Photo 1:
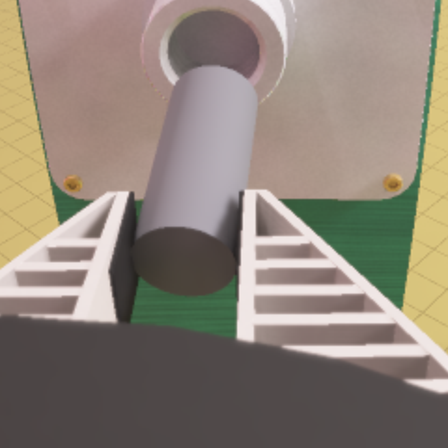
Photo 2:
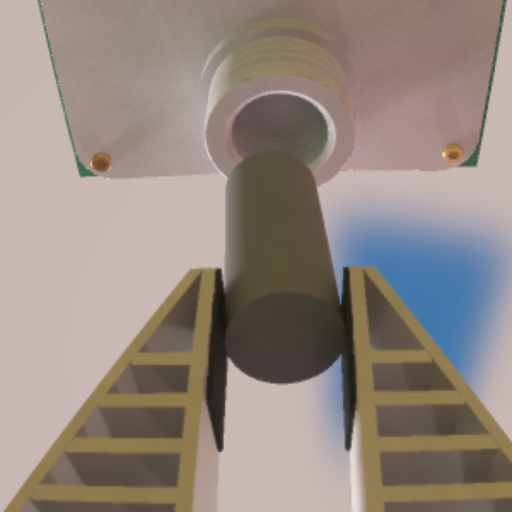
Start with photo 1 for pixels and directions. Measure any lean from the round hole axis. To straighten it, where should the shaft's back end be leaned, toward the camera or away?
It should be leaned toward the camera.

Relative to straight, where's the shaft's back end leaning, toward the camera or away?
It's leaning away from the camera.

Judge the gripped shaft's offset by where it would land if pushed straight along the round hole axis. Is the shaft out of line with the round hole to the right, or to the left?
right

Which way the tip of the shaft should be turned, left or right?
It should be turned to the left.
